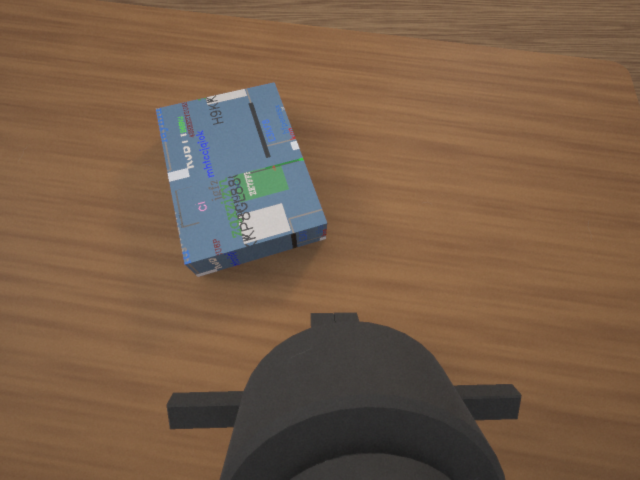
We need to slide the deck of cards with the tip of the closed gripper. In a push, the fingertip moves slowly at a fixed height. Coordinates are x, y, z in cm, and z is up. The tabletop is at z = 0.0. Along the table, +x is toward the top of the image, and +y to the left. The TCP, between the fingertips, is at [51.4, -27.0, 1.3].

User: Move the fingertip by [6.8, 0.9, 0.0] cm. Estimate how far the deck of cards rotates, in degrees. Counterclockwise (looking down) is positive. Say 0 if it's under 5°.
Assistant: 17

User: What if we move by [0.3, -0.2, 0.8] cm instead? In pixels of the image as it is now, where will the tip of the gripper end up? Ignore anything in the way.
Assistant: [339, 312]

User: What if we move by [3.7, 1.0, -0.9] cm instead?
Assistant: [312, 252]

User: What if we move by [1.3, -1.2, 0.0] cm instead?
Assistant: [357, 293]

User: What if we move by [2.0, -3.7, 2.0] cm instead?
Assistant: [423, 265]
